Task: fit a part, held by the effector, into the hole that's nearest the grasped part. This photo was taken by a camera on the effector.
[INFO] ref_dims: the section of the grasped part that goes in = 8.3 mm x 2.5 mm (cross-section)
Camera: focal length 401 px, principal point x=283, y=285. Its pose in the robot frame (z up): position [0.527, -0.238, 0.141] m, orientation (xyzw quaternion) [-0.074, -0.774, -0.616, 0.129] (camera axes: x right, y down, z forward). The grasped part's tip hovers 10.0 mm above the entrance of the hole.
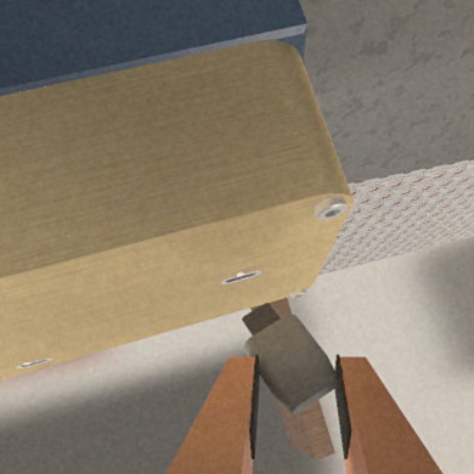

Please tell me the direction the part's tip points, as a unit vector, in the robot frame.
[0.27, 0.37, -0.89]
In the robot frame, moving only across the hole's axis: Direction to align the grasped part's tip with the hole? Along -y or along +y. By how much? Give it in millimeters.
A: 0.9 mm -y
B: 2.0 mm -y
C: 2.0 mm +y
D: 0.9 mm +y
C
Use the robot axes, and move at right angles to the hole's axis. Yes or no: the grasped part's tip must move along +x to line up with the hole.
Yes
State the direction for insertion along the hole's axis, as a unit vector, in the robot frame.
[0.00, 0.00, -1.00]
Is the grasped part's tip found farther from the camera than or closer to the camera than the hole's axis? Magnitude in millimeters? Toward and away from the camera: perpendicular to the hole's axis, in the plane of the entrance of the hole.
1.9 mm closer
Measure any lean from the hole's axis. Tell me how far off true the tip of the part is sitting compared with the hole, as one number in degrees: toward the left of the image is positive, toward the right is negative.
16°
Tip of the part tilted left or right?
Left
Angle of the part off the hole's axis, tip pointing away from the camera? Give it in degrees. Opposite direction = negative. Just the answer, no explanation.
+22
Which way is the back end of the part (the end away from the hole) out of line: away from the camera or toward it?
Toward it
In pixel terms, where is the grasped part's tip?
x=255, y=311
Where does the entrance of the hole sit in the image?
x=241, y=277
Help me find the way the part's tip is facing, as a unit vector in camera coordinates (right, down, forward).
[-0.53, -0.67, 0.52]
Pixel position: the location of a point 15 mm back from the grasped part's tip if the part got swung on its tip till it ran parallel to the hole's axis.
x=272, y=369
